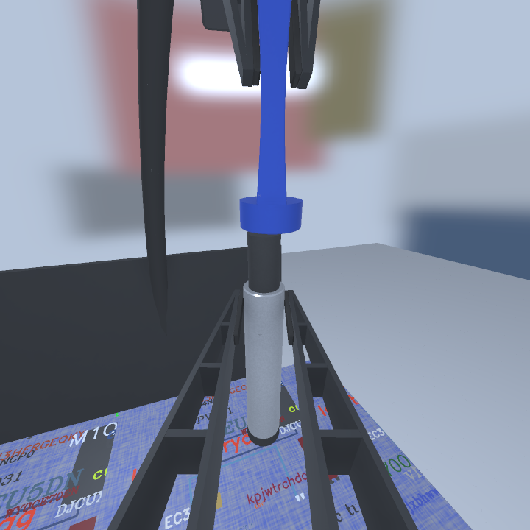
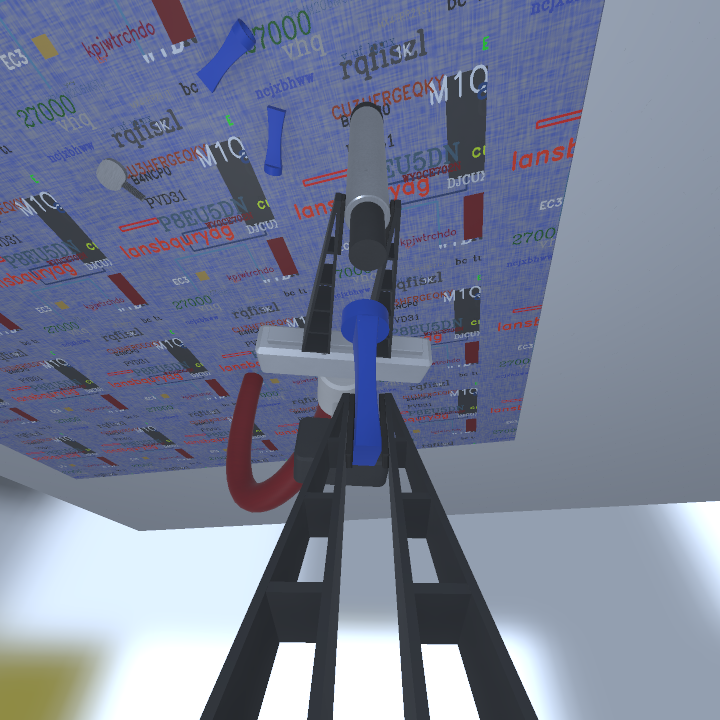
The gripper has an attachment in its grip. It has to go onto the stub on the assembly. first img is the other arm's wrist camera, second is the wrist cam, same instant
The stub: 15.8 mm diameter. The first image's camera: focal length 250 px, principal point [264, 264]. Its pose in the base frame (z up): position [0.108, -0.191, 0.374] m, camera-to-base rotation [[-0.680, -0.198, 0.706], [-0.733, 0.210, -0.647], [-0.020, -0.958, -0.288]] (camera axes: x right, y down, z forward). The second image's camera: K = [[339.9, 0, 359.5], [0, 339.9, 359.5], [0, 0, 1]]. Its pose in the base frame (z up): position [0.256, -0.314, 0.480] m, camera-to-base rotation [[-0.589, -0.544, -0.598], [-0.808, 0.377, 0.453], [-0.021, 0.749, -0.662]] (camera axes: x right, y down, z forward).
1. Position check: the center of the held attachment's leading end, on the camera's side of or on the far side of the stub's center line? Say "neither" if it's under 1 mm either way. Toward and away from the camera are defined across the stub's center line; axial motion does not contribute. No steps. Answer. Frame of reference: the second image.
Far side
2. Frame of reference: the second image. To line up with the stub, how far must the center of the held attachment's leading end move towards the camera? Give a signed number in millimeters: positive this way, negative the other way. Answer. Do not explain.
26
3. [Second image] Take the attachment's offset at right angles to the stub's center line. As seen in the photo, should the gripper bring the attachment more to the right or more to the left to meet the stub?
It should bring it more to the right.
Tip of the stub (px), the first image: [264, 232]
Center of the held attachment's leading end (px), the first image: [270, 226]
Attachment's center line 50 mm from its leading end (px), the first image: [273, 49]
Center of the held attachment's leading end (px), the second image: [365, 315]
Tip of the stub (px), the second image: [367, 256]
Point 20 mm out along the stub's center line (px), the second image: [367, 289]
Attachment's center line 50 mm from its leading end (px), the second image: [365, 414]
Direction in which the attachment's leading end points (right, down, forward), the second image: [0.01, -0.81, 0.58]
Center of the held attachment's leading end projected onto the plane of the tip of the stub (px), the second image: [365, 301]
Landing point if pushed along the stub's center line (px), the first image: [270, 251]
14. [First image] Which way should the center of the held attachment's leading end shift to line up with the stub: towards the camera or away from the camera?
Away
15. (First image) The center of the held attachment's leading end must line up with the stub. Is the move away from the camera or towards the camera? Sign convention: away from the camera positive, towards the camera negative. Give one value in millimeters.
26
